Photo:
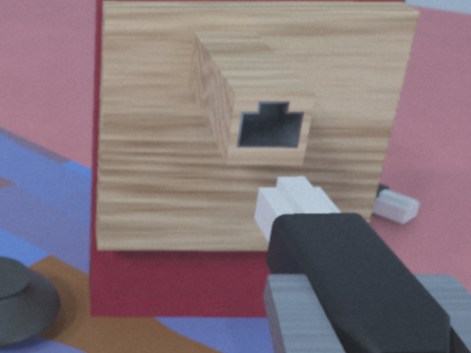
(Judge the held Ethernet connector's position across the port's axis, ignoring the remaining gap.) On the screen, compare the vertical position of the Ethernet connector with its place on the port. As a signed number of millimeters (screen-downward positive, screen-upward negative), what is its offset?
+7.9 mm
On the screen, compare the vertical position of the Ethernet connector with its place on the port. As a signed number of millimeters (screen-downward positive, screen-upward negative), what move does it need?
-7.9 mm
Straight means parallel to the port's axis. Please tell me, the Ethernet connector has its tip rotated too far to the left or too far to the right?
Too far to the left.
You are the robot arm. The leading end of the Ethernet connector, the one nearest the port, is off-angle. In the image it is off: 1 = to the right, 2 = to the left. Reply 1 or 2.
2
